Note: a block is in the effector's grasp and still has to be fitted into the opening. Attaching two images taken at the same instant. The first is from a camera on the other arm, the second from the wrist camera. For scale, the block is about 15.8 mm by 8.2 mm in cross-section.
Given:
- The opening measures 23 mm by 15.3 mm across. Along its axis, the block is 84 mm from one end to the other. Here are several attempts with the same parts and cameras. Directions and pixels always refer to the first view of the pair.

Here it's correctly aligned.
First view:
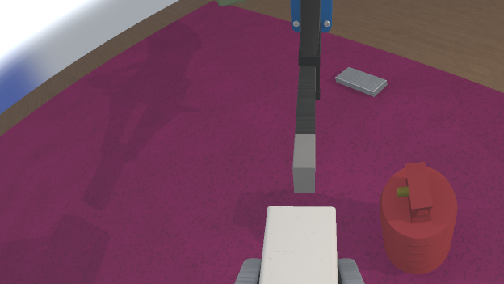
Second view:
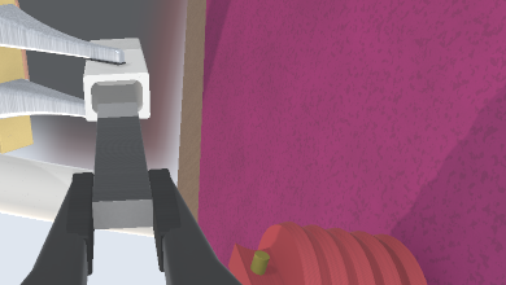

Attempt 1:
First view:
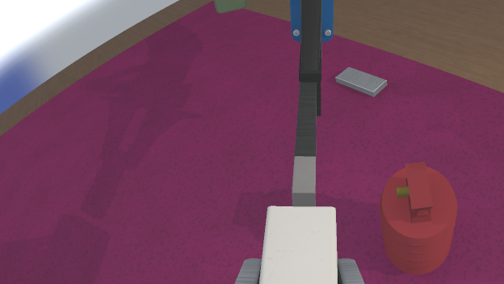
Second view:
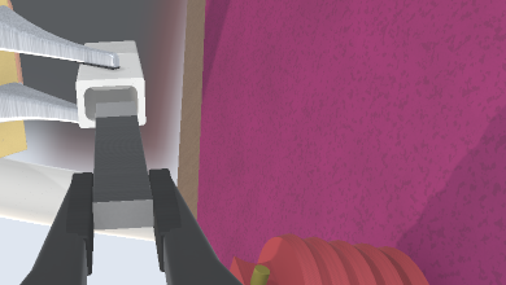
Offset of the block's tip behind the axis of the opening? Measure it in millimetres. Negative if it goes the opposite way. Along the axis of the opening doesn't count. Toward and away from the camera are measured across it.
1.8
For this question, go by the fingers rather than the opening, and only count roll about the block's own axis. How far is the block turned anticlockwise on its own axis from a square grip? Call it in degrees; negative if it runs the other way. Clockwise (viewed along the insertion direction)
0
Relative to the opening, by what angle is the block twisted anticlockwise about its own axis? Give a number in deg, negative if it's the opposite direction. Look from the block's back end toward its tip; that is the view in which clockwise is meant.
0
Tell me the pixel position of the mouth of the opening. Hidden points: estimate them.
(302, 229)
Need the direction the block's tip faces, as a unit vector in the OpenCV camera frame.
[-0.04, 0.61, -0.79]
